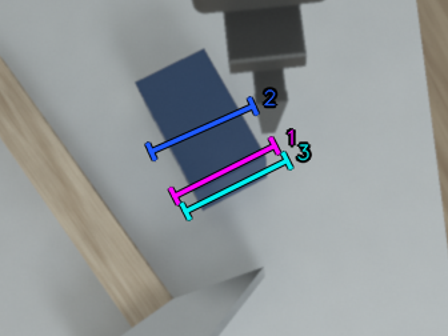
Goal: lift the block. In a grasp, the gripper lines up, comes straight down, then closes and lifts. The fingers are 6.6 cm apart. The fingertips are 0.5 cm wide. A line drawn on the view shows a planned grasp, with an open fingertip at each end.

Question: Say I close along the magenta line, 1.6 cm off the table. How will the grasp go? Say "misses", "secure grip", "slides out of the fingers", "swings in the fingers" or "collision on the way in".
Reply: secure grip
